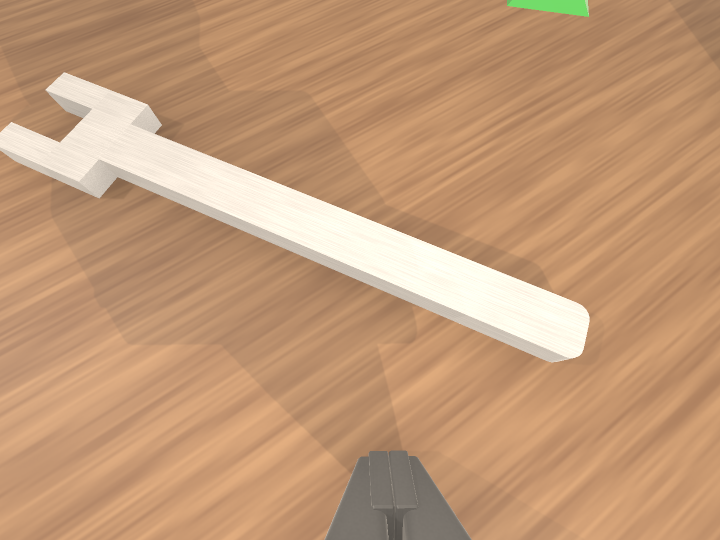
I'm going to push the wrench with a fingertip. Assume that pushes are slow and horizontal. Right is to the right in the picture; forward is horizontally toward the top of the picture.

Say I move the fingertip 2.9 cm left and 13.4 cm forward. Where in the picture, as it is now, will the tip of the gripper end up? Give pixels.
(316, 141)

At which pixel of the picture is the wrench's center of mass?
(251, 203)

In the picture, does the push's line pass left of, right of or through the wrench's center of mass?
Right of it

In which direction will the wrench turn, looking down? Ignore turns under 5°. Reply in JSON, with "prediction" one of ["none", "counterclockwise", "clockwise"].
{"prediction": "counterclockwise"}

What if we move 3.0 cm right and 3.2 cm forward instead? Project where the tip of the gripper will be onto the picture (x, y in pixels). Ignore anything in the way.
(471, 370)

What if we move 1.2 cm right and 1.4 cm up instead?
(433, 483)
